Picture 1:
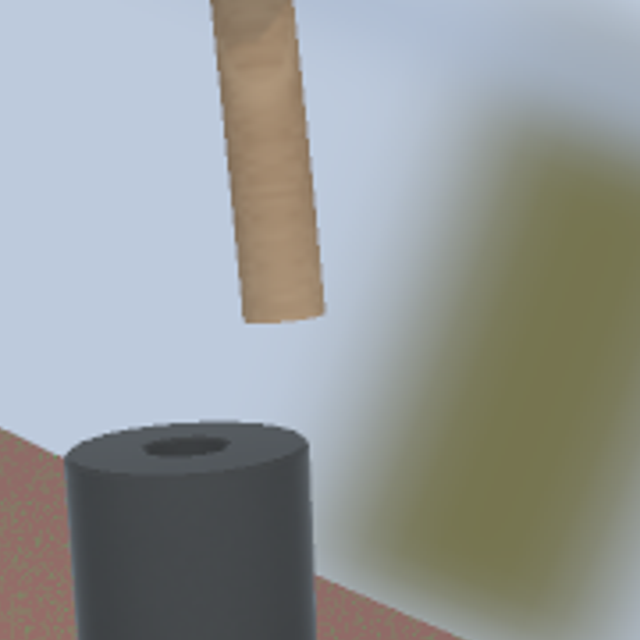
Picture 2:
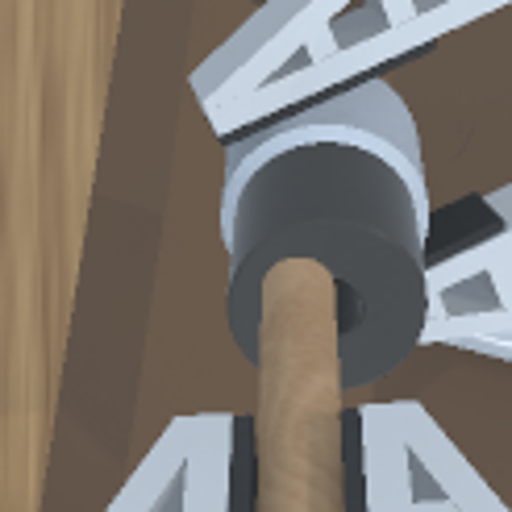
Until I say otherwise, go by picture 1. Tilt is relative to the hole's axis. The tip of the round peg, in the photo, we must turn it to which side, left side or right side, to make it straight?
left
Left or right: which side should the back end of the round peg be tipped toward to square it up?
Right
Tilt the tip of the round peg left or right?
Left
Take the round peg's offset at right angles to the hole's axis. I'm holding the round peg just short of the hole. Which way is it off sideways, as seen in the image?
Right.
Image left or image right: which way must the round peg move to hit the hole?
Image left
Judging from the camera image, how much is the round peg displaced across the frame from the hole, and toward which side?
8.8 mm toward the right
